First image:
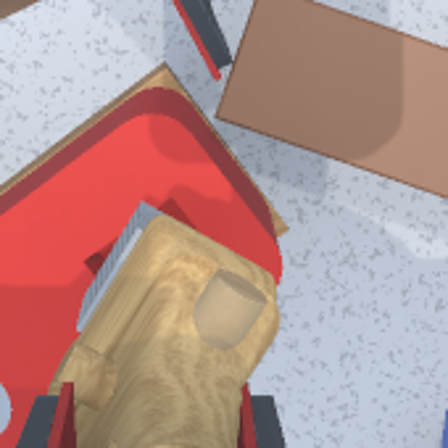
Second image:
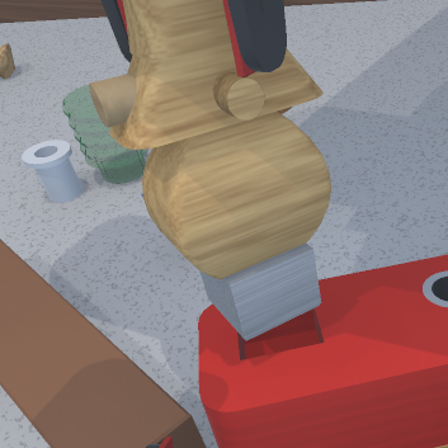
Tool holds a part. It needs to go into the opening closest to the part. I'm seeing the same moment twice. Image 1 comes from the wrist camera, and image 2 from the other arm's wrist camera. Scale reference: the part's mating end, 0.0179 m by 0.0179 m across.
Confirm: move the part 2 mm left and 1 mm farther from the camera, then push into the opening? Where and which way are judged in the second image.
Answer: No. That move goes the wrong way. Twist the part 22° clockwise, as seen from its back end. Shift the part 2 mm right and 1 mm farther from the camera. Then slide it straight in.

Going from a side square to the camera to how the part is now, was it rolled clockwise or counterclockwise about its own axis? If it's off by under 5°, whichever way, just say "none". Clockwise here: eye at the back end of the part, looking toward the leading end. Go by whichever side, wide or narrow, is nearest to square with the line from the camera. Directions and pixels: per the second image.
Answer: Counterclockwise

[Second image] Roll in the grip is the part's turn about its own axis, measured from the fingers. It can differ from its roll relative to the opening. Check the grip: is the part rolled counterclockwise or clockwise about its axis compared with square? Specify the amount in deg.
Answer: 31° clockwise
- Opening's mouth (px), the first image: (161, 272)
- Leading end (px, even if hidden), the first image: (163, 275)
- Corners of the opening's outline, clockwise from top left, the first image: (82, 261), (172, 196), (239, 282), (151, 344)
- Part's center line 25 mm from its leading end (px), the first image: (159, 340)
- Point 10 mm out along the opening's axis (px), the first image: (159, 294)
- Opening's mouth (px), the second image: (277, 325)
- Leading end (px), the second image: (264, 303)
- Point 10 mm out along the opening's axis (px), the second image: (270, 289)
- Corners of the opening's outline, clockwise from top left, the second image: (234, 309), (310, 294), (324, 342), (240, 360)
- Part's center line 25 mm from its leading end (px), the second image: (240, 197)
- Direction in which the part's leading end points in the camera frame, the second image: [0.09, 0.79, 0.60]
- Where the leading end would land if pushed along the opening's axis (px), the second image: (270, 330)
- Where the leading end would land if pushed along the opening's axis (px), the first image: (164, 259)

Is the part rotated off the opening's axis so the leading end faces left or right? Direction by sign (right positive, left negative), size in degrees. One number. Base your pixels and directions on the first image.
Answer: -1

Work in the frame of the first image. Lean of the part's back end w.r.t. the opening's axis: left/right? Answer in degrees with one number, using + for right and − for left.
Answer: +1
